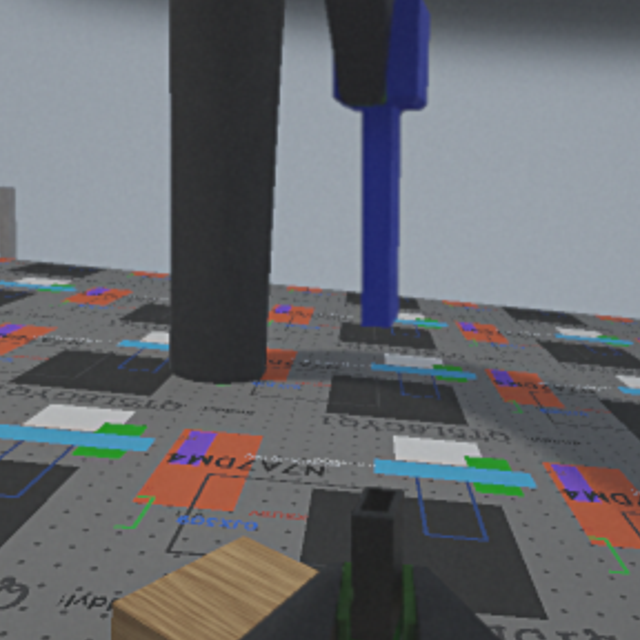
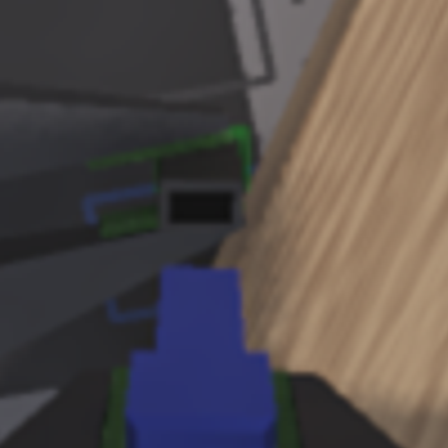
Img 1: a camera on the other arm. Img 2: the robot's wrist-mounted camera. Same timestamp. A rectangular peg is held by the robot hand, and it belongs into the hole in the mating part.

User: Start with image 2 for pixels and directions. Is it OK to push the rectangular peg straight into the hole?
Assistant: Yes. It's lined up and straight, so push it straight in.
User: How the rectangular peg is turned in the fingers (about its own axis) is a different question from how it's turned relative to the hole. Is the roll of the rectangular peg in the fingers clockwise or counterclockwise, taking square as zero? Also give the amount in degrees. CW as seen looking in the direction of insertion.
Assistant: 0.0°
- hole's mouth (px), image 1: (378, 500)
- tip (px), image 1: (380, 321)
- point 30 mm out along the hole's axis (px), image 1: (380, 331)
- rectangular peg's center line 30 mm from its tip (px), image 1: (382, 129)
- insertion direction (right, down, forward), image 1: [0.00, 0.97, 0.23]
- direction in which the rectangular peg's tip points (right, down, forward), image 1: [0.00, 0.97, 0.23]
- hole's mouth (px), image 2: (201, 206)
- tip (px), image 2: (200, 286)
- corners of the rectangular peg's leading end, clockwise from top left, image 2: (162, 267), (239, 268), (238, 305), (162, 305)
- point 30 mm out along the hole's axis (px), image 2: (200, 282)
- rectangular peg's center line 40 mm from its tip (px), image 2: (200, 444)
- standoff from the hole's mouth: 32 mm
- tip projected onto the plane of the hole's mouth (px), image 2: (201, 206)
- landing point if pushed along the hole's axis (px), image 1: (378, 500)
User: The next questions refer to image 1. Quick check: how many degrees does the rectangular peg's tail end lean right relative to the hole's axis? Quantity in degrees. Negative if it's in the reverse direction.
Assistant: 0.0
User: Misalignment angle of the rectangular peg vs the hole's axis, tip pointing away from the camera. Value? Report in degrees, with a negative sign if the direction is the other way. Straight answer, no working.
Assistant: 0.0
